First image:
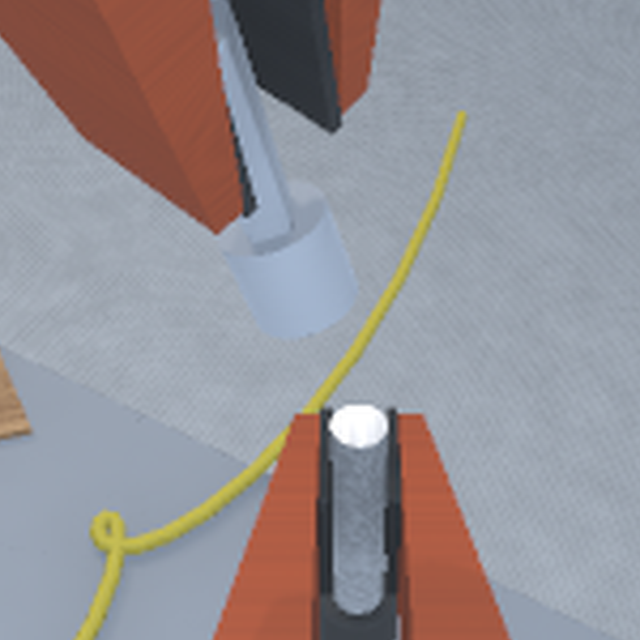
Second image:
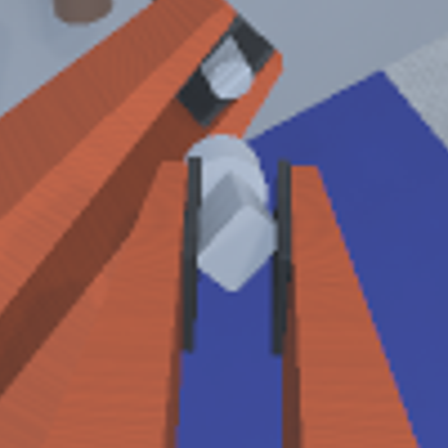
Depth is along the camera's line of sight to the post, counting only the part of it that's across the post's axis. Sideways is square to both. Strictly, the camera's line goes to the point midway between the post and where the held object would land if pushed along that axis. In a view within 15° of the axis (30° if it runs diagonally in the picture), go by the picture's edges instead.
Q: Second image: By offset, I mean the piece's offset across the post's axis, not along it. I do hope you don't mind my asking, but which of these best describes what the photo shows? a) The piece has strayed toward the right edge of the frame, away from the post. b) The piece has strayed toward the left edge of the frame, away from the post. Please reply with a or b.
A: b

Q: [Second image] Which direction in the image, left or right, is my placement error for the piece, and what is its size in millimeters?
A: Left, 8.3 mm

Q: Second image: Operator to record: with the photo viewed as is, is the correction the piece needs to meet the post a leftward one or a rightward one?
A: Rightward

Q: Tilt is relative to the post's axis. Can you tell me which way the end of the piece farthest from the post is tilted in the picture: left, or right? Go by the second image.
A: Left

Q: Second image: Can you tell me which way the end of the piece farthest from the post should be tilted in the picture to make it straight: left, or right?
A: Right

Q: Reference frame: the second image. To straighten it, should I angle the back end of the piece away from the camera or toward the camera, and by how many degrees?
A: Away from the camera, 17 degrees

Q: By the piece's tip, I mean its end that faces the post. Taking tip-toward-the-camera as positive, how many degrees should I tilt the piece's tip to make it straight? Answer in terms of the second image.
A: 17 degrees

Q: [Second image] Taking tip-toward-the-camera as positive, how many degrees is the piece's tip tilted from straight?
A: -17 degrees
